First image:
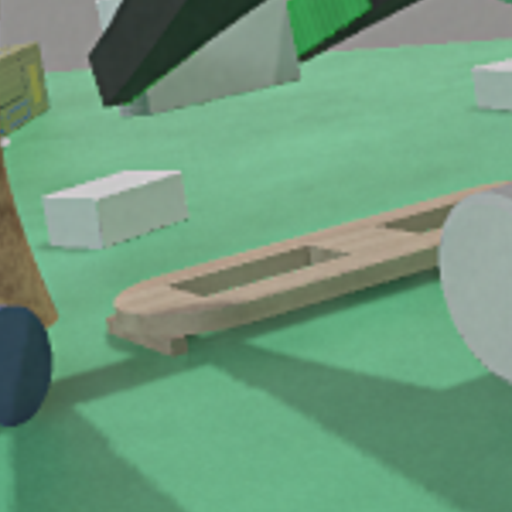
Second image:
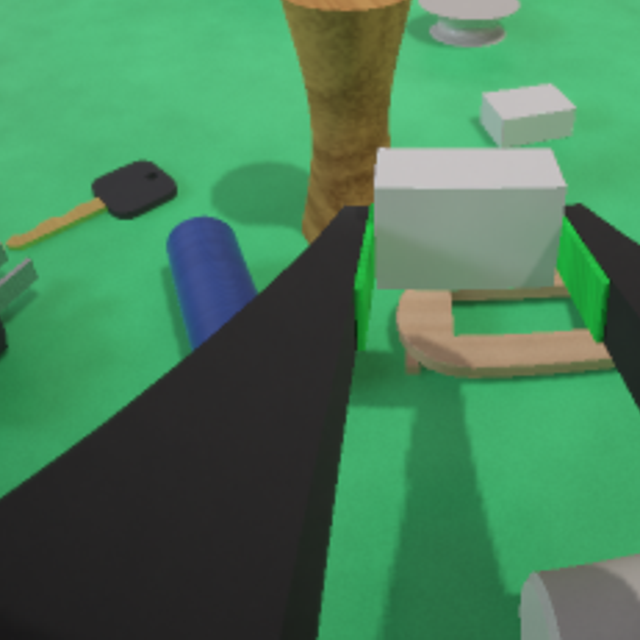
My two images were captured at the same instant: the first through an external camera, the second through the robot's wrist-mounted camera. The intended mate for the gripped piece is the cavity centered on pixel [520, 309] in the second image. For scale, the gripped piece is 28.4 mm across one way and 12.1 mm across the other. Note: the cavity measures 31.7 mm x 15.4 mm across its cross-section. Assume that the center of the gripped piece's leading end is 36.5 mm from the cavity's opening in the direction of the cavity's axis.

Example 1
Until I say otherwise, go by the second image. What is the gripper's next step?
Swing the gripped piece's back end 4.3° towards the camera, pivoting on its leading end. Move the gripped piece 11.9 mm right and 26.3 mm away from the camera. Then guide it straight in.
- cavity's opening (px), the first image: [258, 269]
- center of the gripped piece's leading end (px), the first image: [211, 99]
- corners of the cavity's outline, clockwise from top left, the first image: [165, 285], [308, 244], [352, 254], [204, 297]
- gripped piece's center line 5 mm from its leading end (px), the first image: [205, 69]
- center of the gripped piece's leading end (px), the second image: [463, 268]
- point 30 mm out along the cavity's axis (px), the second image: [533, 211]
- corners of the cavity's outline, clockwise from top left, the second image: [450, 289], [579, 283], [593, 328], [453, 336]
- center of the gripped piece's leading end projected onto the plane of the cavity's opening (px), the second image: [455, 392]
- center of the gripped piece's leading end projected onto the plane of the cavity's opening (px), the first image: [247, 311]
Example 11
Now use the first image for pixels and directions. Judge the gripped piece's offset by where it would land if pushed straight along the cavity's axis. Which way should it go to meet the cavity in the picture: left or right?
Right
